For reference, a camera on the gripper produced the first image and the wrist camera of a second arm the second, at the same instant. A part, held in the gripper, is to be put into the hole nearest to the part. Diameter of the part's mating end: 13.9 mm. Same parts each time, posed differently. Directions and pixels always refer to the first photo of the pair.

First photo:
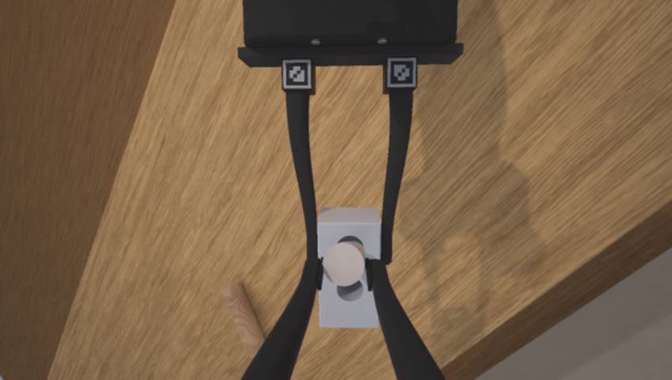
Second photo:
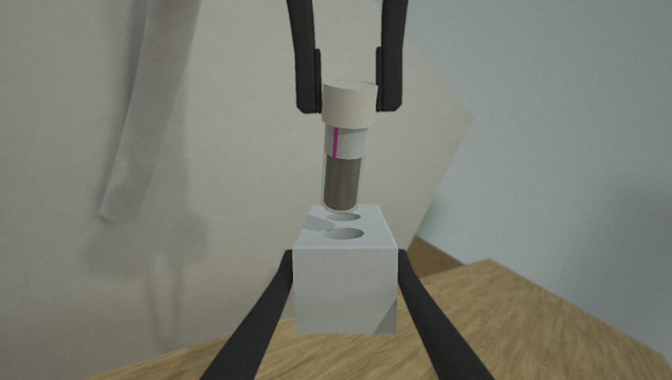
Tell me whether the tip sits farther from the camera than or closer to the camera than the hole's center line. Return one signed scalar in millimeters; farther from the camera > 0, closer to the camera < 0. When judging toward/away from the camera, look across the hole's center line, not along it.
-1.5
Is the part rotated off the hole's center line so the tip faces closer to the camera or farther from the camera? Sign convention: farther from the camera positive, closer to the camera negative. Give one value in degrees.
18
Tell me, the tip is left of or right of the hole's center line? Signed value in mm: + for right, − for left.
1.4
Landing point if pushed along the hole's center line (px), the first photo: x=352, y=246
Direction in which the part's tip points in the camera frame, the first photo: [0.13, 0.09, 0.99]

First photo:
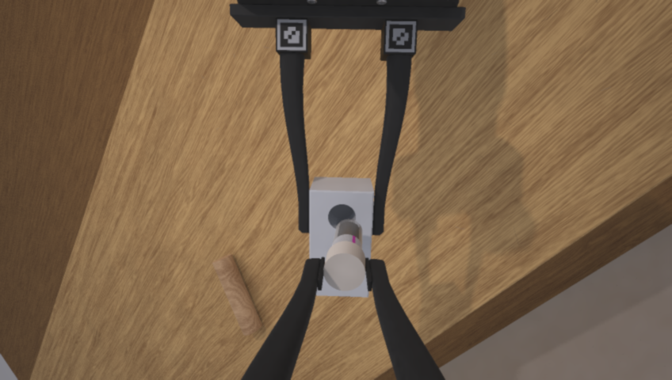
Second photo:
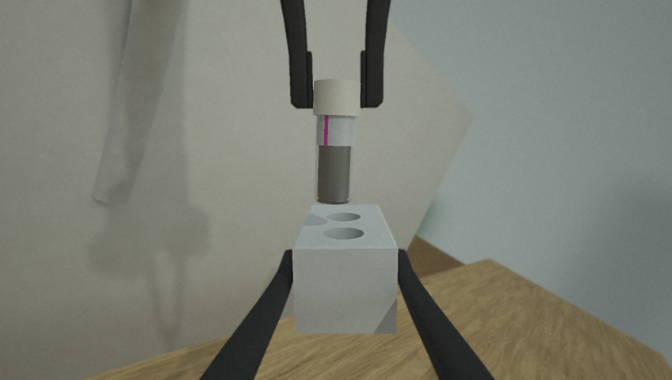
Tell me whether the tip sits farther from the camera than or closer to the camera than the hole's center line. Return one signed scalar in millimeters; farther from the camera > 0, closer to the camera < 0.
3.1
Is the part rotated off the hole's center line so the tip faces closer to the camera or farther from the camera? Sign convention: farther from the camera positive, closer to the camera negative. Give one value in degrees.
0
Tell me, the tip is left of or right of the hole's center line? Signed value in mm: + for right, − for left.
3.9
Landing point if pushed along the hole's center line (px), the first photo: x=348, y=222
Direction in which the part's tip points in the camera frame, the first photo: [0.08, -0.27, 0.96]

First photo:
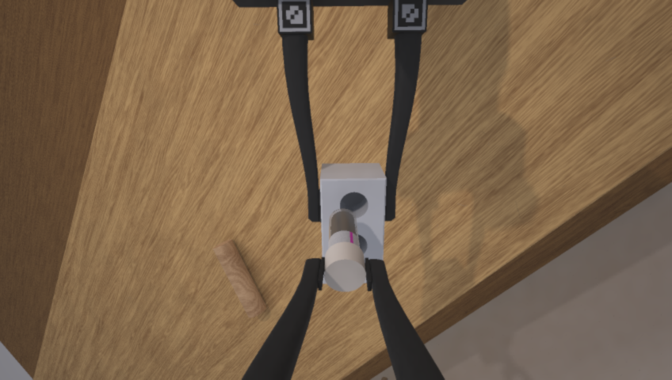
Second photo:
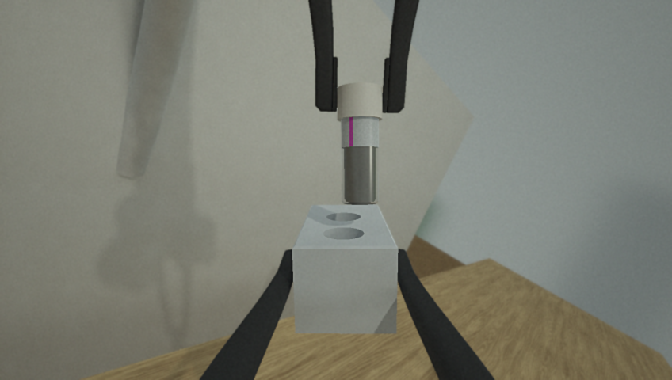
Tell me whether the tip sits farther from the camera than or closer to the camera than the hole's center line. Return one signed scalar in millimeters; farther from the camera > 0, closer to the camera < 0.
2.6
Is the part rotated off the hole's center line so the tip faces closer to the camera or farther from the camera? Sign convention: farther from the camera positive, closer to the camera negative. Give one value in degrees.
-7
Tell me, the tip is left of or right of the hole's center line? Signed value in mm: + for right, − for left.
-6.6
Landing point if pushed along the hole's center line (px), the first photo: x=342, y=211
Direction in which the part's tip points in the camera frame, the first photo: [0.00, -0.45, 0.89]

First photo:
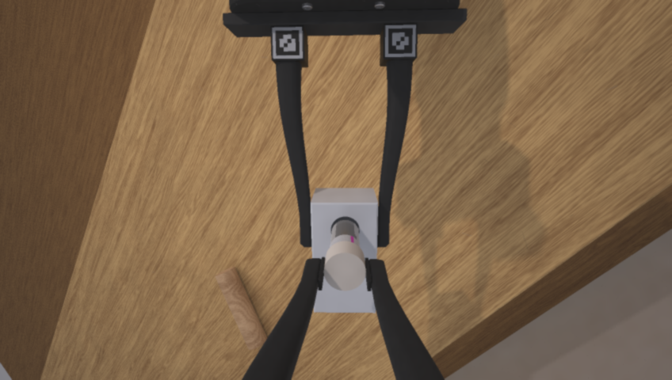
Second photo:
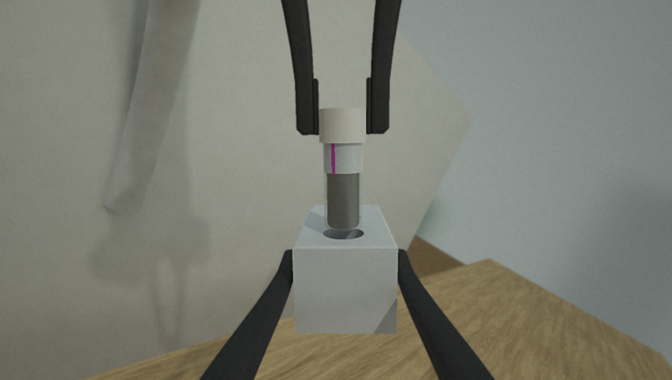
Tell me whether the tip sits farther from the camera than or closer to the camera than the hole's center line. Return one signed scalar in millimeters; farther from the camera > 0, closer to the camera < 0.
0.0
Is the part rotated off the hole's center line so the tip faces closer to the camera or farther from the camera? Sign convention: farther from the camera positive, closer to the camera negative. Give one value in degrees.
0
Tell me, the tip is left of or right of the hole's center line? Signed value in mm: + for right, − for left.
0.0
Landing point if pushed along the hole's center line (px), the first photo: x=345, y=230
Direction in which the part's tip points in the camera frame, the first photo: [0.03, -0.25, 0.97]

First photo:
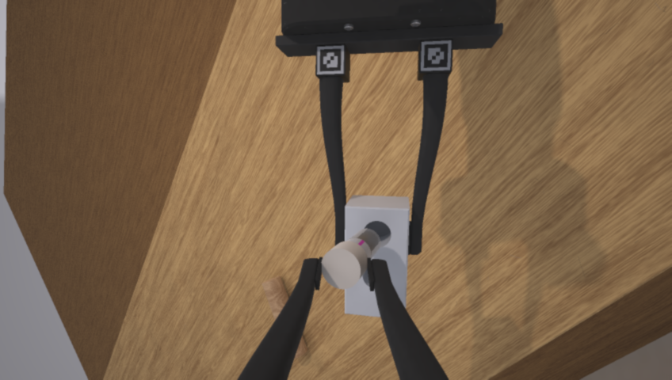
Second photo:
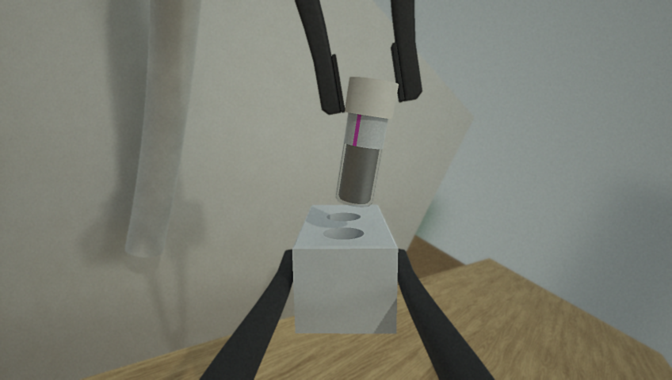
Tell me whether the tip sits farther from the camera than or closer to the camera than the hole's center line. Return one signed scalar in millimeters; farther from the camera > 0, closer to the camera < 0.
0.9
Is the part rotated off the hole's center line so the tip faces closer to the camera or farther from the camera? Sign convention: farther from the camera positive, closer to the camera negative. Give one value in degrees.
2
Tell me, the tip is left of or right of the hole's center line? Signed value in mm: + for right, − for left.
-3.7
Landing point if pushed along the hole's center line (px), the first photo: x=369, y=234
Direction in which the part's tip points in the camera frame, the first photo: [0.34, -0.11, 0.93]
